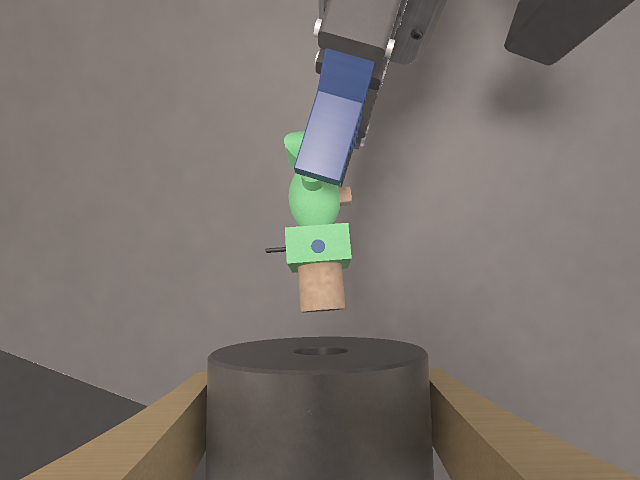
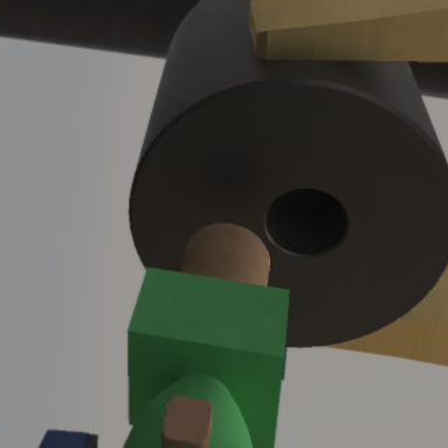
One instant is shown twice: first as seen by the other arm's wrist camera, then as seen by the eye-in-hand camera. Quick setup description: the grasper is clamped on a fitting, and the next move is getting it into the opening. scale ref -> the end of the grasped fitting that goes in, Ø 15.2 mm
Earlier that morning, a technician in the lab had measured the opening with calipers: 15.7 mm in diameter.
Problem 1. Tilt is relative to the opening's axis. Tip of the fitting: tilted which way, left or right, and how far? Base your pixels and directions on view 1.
3° to the right

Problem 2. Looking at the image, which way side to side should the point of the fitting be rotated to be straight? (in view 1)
Left

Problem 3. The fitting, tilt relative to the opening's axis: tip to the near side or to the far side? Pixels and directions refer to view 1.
Near side

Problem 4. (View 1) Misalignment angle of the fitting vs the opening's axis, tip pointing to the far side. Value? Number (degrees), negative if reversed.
-5

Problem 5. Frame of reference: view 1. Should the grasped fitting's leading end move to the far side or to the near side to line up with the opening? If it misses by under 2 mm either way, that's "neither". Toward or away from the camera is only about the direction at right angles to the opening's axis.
Near side

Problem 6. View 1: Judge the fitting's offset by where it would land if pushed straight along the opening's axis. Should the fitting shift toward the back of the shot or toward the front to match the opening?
Toward the front

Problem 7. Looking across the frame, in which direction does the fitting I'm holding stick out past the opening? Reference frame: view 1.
To the right.

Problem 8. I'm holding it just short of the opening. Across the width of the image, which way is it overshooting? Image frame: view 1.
To the right.
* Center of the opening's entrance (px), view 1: (320, 350)
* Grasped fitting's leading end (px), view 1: (323, 310)
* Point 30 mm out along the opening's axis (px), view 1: (319, 249)
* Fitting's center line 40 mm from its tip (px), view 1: (314, 196)
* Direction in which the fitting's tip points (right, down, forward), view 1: [0.08, 0.97, -0.21]
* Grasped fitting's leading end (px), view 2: (228, 254)
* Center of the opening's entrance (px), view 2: (306, 223)
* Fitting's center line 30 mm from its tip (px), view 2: (198, 414)
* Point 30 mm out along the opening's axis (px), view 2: (316, 356)
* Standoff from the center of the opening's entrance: 10.8 mm
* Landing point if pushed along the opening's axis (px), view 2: (231, 213)
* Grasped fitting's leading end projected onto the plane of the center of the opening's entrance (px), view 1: (323, 343)
